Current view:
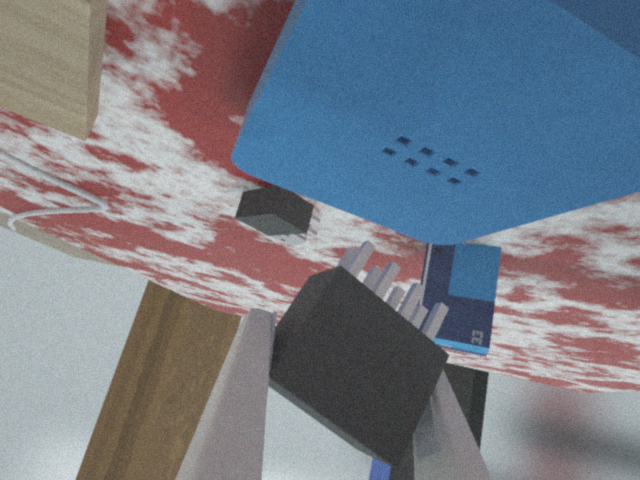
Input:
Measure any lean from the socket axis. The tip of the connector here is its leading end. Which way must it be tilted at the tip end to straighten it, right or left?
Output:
left
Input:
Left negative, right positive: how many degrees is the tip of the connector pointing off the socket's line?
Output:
16.7°
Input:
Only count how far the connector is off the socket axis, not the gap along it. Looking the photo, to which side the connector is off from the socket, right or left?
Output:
Left
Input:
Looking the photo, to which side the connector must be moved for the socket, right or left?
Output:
Right
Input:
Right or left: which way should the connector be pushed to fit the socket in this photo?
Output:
It should be pushed to the right.
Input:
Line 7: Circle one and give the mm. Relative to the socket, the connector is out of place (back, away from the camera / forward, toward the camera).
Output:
Forward, toward the camera, 11.5 mm
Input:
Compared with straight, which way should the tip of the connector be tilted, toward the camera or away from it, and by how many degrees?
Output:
Toward the camera, 11.7°
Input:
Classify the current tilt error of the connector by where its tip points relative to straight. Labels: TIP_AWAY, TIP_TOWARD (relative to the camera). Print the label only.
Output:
TIP_AWAY
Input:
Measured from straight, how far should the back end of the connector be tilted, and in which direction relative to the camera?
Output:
11.7°, away from the camera
